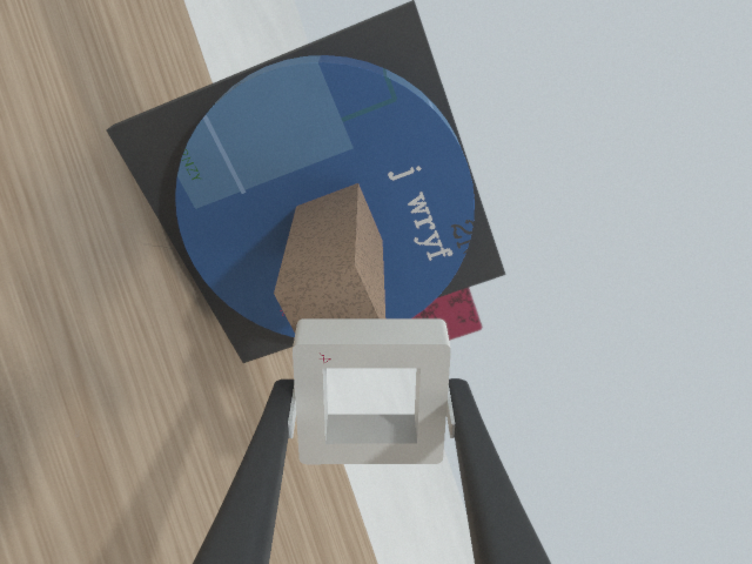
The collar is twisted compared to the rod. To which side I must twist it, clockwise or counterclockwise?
Counterclockwise
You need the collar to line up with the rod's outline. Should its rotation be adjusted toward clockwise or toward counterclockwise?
It should be adjusted toward counterclockwise.
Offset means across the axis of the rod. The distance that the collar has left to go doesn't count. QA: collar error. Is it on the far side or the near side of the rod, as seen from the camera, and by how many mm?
Far side, 13.7 mm
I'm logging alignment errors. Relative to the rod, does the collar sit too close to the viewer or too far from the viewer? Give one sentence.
It sits too far from the viewer.
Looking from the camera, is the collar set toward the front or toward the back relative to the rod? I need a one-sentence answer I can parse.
It is set toward the back.
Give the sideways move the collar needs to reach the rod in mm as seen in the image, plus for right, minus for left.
-10.7 mm
